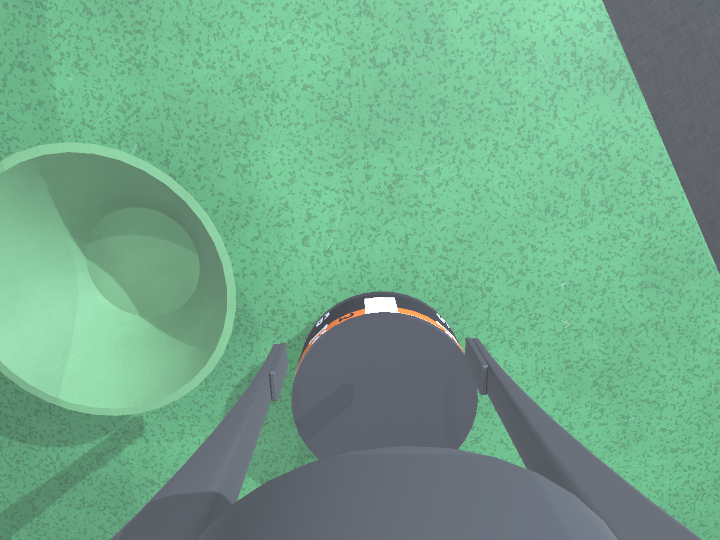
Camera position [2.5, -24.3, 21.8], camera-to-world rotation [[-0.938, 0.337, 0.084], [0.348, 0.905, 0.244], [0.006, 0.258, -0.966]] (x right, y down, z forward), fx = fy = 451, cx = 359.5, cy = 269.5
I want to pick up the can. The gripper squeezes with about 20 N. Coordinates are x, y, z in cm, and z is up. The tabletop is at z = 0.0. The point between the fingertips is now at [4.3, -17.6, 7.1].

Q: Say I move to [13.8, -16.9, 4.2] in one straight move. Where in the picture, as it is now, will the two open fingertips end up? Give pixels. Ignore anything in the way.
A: [102, 408] and [246, 404]

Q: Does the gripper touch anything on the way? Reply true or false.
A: true

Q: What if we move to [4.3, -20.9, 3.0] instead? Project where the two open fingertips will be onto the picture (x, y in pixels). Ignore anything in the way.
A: [270, 245] and [419, 240]

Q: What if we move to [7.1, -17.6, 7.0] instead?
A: [216, 379] and [390, 374]

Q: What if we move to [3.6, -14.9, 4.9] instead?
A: [334, 382] and [487, 378]

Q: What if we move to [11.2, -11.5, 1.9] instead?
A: [223, 456] and [346, 453]

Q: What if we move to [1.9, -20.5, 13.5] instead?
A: [296, 331] and [615, 322]

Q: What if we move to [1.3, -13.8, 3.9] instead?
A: [395, 375] and [539, 371]

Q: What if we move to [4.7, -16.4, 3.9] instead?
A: [301, 349] and [447, 345]

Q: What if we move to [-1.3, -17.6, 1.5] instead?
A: [417, 263] and [553, 259]
